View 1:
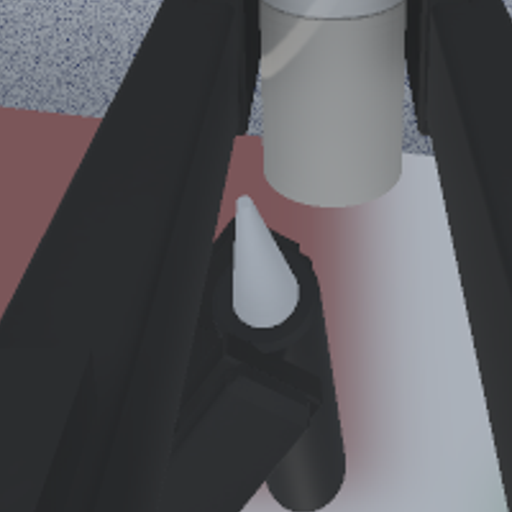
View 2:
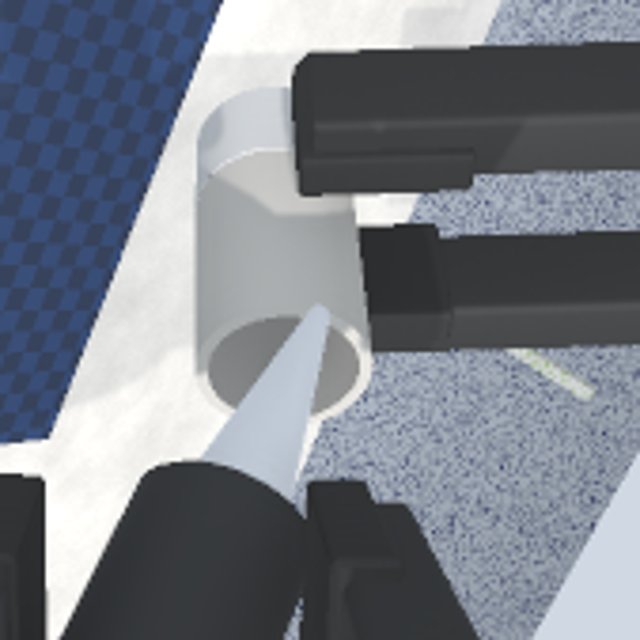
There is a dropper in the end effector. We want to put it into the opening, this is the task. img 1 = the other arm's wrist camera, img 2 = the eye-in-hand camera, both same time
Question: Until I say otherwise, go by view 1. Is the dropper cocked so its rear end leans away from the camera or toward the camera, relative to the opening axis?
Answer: Away

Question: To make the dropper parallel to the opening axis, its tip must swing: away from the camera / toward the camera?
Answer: Away

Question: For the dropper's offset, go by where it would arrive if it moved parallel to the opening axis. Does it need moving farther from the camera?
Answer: Yes.

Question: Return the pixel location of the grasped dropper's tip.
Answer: [244, 202]

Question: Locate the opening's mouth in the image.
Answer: [332, 165]

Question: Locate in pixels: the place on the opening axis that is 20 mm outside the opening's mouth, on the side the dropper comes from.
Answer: [332, 281]

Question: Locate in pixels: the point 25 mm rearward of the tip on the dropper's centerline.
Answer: [264, 292]

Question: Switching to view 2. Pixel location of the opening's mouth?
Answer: [283, 370]

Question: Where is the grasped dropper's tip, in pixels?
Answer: [320, 312]

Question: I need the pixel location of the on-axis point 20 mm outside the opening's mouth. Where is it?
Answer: [291, 515]

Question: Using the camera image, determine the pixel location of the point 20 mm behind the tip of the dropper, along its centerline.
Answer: [252, 464]

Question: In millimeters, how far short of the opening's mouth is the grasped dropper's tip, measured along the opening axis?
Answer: 3.6 mm

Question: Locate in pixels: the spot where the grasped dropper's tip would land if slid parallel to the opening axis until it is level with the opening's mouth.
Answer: [318, 288]

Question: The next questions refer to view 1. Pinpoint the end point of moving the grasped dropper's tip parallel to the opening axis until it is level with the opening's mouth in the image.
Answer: [243, 179]
